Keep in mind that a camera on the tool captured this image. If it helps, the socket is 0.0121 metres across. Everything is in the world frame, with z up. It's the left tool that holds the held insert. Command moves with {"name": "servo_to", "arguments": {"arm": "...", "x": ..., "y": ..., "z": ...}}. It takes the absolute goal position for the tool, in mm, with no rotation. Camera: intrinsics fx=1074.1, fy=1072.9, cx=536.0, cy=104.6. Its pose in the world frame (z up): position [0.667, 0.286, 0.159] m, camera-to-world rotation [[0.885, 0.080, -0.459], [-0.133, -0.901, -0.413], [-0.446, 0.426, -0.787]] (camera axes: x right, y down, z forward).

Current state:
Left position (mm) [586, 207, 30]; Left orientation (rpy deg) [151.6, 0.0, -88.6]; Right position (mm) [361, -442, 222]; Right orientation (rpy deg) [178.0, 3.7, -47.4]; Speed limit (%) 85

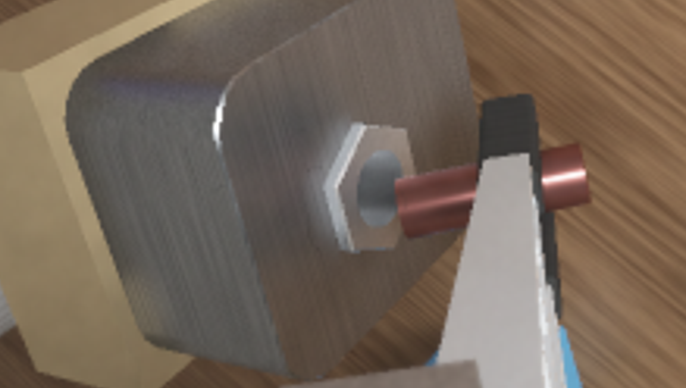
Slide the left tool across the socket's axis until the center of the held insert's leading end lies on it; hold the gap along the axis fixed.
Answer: {"name": "servo_to", "arguments": {"arm": "left", "x": 586, "y": 210, "z": 29}}
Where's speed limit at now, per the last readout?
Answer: 85%
